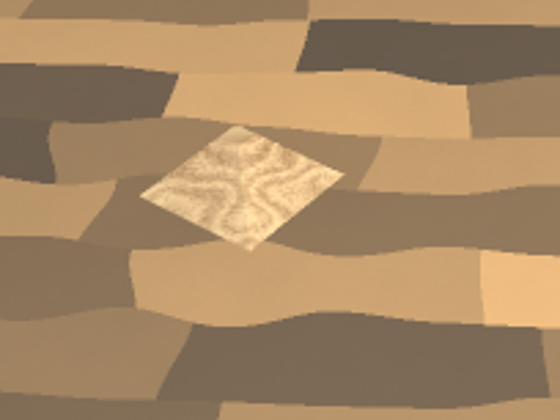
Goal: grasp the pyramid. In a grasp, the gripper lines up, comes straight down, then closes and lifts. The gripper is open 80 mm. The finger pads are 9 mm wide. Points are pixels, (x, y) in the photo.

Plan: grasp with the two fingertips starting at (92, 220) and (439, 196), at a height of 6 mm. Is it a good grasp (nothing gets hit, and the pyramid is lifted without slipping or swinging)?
No
